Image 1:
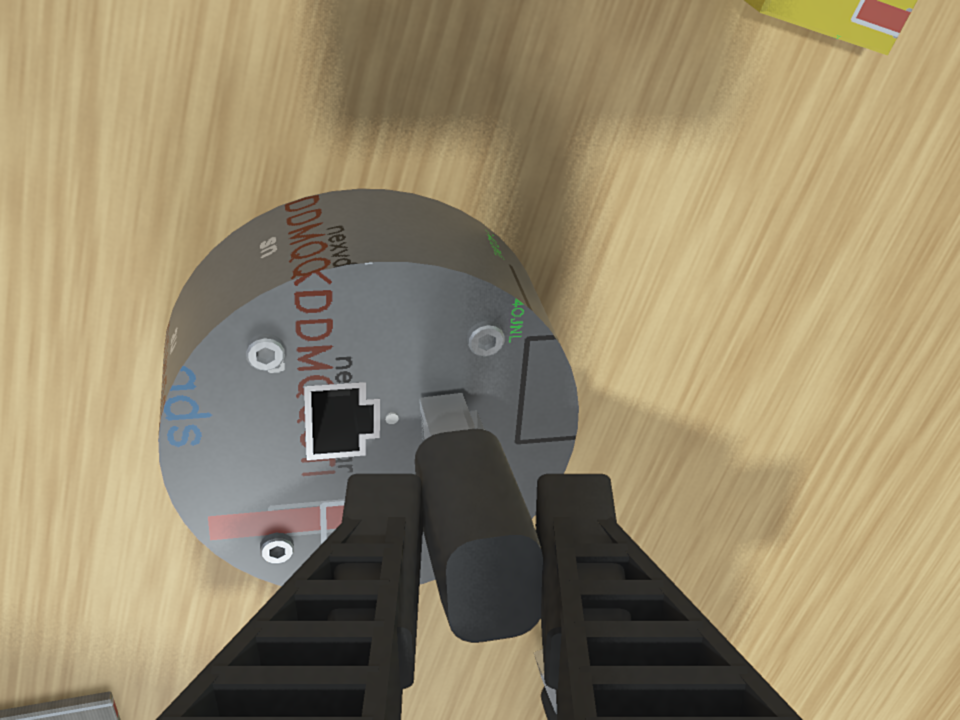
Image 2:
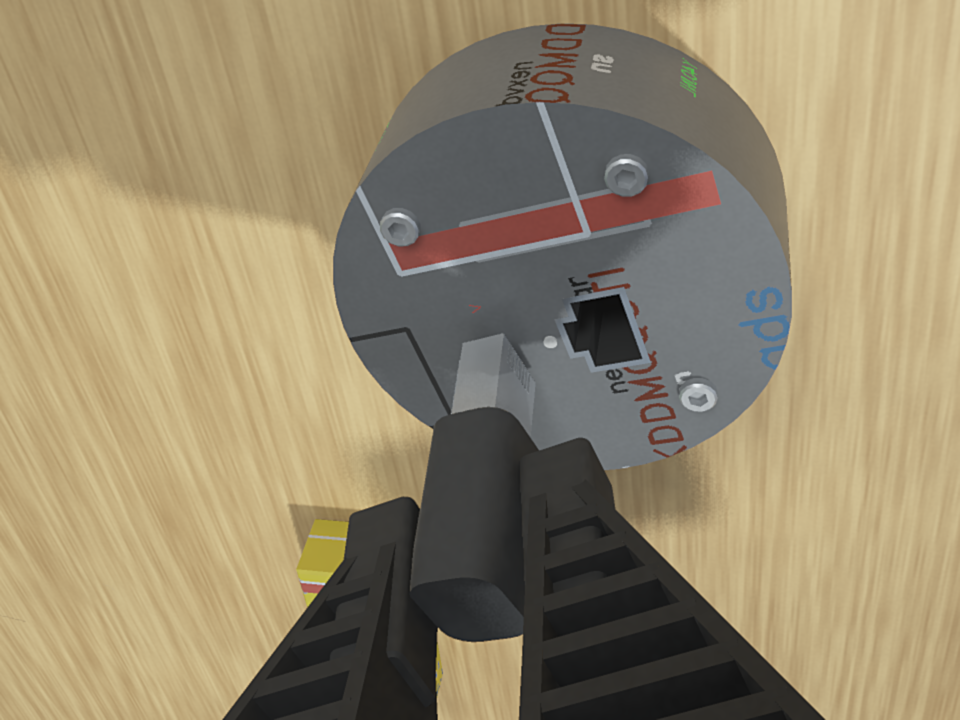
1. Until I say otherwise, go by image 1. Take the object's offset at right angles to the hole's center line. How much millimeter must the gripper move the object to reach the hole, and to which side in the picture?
16 mm to the left

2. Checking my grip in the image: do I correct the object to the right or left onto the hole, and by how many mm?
Left, 16 mm

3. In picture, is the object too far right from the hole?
Yes

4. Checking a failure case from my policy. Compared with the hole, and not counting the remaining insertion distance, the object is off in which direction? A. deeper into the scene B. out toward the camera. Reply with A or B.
A

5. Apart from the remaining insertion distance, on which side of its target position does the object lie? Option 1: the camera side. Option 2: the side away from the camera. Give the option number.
2

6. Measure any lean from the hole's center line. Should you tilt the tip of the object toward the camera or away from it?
toward

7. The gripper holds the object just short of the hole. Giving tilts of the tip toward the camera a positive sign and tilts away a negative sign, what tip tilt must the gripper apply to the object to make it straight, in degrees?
+9°

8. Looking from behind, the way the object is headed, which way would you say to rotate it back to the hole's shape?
Clockwise.

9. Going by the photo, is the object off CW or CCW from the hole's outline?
It's off 4° CCW.

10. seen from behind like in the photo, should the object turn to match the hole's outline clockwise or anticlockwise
clockwise
